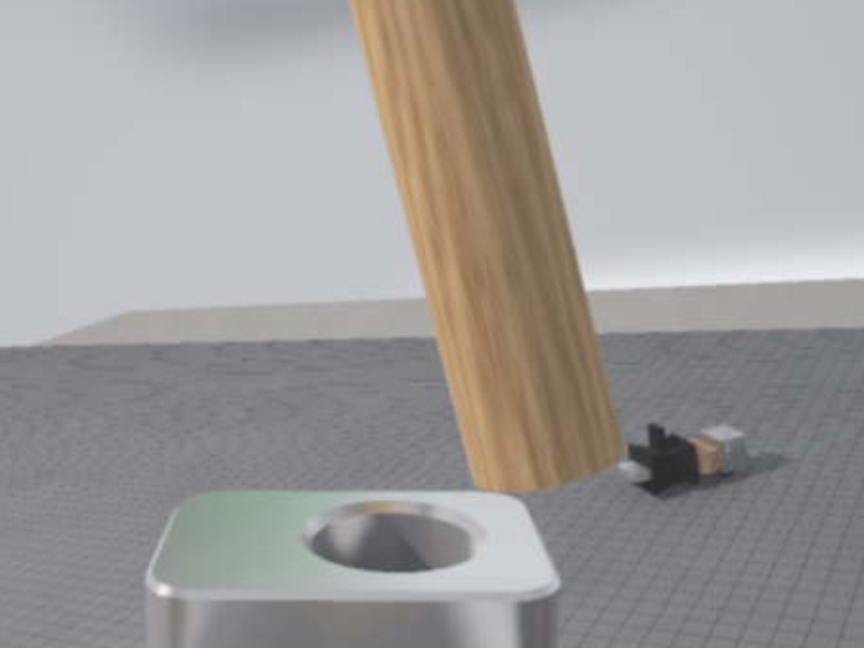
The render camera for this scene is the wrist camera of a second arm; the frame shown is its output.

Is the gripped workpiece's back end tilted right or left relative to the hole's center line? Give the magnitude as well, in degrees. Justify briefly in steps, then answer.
Tip at [547, 463]
30 mm back along its center line: [481, 202]
If it were straight, that would be at [556, 194]
The difference has a component of 74.5 px left
At about 9.41 px/mm, that's 74.5 / 9.41 = 7.9 mm
Its back end leans asin(7.9 / 30) = 15° that way, so its tip points right
Final answer: left, 15°
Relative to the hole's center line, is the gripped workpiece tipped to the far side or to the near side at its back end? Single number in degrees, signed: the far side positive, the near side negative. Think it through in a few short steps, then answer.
If it were straight, the gripped workpiece would be seen about 72° from end-on
It's seen about 73° from end-on
Its back end leans 73 - 72 = 1° to the far side, so its tip points to the near side
Final answer: 1
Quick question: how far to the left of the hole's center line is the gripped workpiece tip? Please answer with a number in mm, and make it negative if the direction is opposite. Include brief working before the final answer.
Tip at [547, 463], hole at [393, 533]
Gap along the axis ≈ 10.6 mm
Pushed straight in, it lands at [544, 552]
Its miss has a component of 150.8 px right
Scale that way ≈ 8.71 px/mm
Offset = 150.8 / 8.71 = 17.3 mm
Final answer: -17.3
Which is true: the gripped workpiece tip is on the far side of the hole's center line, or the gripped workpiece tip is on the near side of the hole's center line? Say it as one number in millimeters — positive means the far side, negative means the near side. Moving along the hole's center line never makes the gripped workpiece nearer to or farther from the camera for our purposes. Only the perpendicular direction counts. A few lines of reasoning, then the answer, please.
Tip at [547, 463], hole at [393, 533]
Gap along the axis ≈ 10.6 mm
Pushed straight in, it lands at [544, 552]
Its miss has a component of 11.7 px to the near side
Scale that way ≈ 3.39 px/mm
Offset = 11.7 / 3.39 = 3.5 mm
Final answer: -3.5
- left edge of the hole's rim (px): [311, 529]
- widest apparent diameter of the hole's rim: 167 px
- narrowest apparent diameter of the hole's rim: 64 px
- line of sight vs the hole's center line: 68°
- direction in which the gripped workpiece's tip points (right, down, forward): [0.26, 0.96, 0.10]
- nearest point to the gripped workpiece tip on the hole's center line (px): [394, 448]
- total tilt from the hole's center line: 15°
